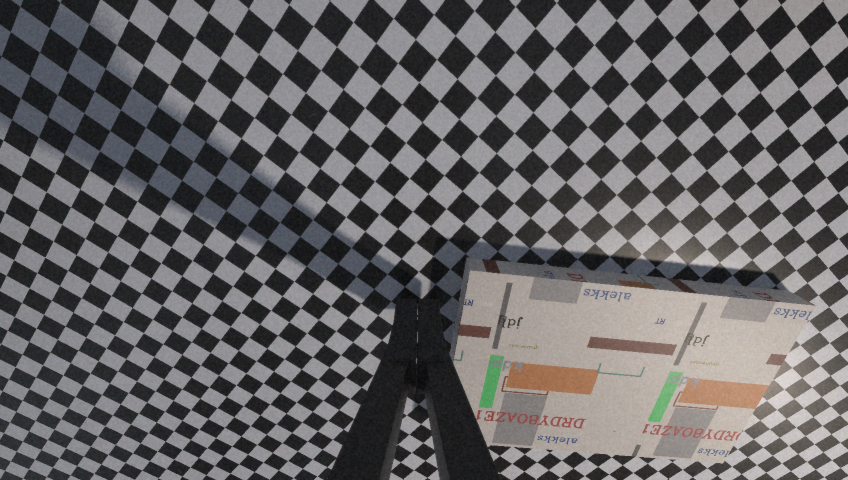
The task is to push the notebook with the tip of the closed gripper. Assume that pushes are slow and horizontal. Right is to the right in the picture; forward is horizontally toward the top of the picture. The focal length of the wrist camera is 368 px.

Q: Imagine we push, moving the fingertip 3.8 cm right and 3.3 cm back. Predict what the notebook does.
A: It slides, and turns counterclockwise by about 10° (seen from above).

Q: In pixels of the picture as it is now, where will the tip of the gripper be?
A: (500, 374)

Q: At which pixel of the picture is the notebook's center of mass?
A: (605, 369)

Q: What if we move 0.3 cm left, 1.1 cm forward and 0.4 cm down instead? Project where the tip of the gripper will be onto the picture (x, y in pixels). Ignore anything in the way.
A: (409, 285)
